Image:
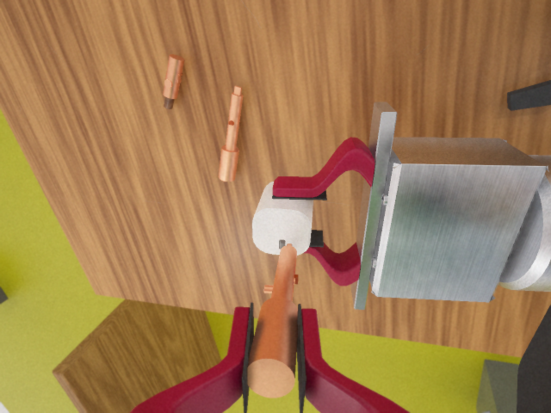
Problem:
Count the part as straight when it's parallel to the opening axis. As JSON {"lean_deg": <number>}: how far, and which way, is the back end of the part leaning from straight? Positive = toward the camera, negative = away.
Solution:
{"lean_deg": 9}
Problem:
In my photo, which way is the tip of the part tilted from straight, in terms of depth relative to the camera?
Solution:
Away from the camera
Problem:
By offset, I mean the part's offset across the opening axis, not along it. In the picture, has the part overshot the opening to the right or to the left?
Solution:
It has overshot to the right.
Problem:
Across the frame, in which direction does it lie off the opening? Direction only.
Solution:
right
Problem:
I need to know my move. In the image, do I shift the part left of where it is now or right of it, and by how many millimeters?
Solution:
Left of it, 3.5 mm
